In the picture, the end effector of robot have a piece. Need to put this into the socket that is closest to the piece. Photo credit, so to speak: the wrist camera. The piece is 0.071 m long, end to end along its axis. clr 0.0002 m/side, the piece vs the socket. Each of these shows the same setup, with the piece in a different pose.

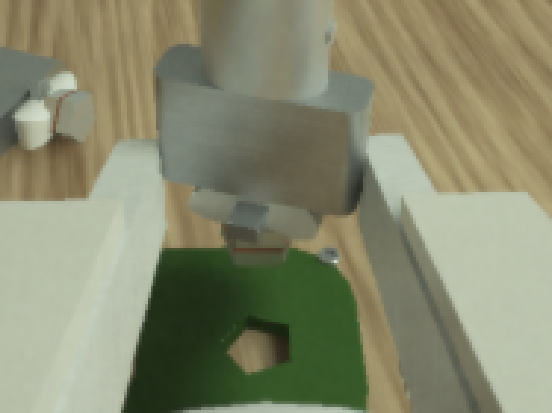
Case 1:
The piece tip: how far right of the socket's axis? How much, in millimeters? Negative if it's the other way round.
0.5
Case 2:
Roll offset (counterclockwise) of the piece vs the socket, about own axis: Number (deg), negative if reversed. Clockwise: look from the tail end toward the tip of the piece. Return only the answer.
-18
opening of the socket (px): [258, 342]
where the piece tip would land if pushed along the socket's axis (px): [260, 335]

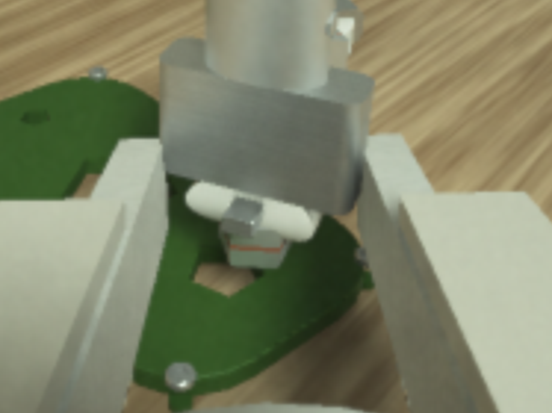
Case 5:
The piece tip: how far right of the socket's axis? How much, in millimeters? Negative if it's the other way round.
6.3
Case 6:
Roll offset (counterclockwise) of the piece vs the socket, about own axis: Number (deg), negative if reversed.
27
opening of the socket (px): [225, 267]
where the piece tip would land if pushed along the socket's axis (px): [254, 277]

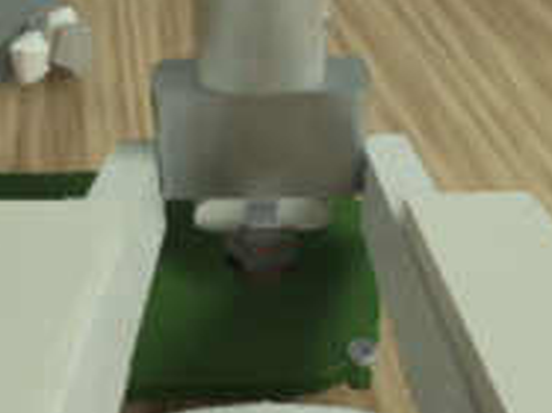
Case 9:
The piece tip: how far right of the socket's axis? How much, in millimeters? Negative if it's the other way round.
0.0
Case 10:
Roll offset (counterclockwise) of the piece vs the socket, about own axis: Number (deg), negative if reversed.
0
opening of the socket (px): [263, 258]
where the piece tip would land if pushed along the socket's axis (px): [263, 258]
